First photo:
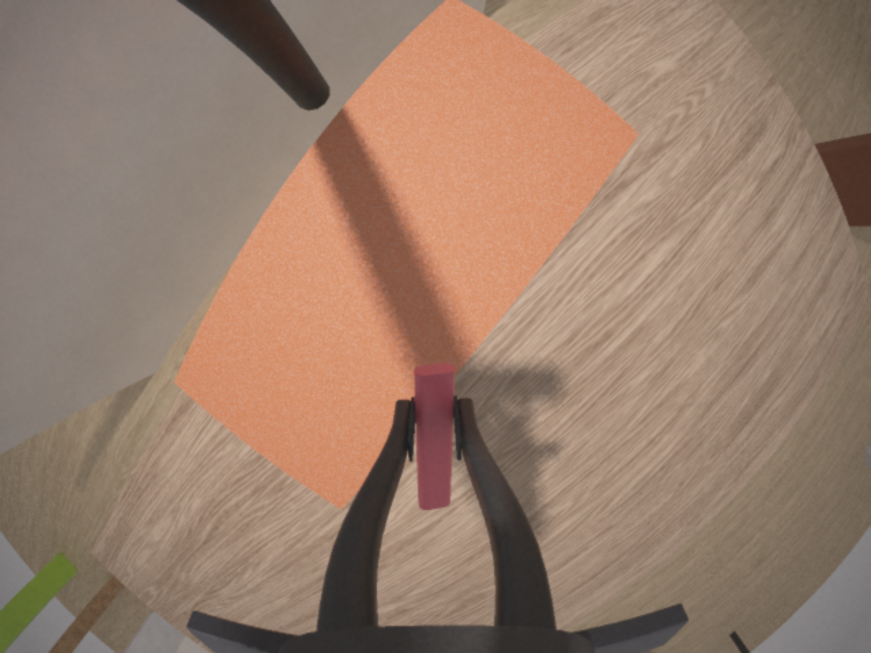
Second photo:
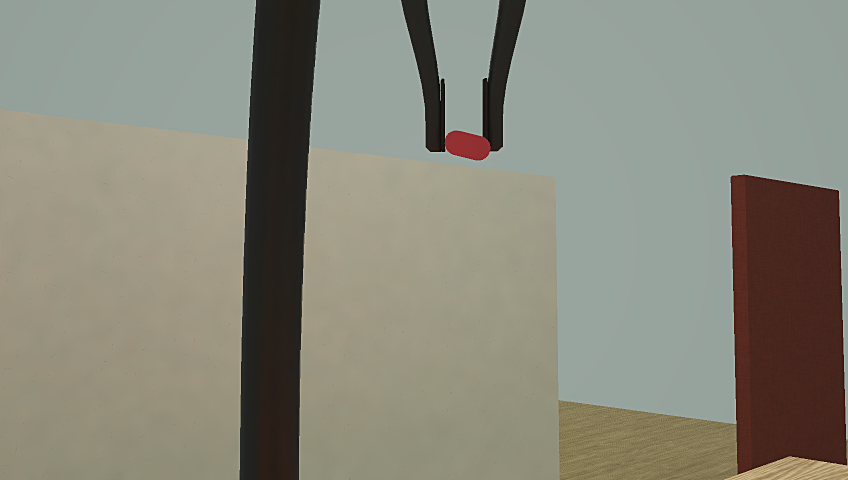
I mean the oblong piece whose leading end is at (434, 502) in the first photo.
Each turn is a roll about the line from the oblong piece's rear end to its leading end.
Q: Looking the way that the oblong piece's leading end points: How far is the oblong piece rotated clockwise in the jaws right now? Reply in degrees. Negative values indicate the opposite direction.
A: -14

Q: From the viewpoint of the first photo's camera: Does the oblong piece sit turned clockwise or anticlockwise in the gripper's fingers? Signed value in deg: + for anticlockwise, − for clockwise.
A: 14

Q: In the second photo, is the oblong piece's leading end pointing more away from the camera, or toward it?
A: toward
